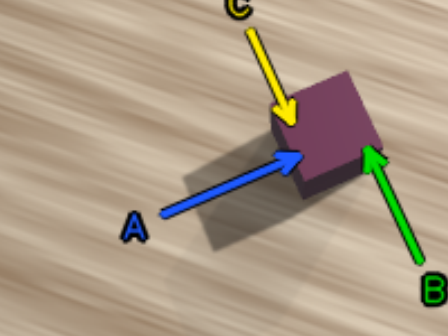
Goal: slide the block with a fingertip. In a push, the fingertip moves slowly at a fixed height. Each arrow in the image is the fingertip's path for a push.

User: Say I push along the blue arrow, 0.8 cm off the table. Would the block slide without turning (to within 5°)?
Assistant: Yes
